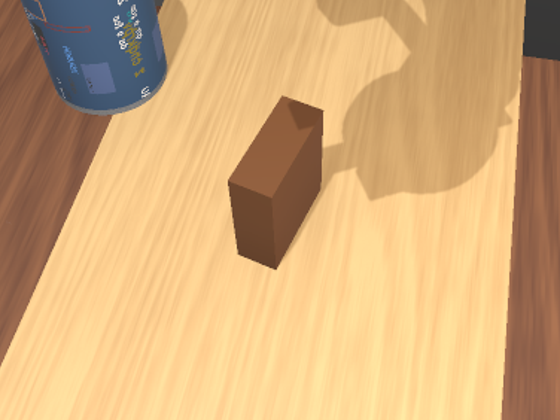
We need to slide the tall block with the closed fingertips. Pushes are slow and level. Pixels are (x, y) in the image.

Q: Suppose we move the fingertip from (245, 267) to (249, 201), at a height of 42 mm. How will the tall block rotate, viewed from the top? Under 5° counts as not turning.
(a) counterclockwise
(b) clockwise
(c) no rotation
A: b
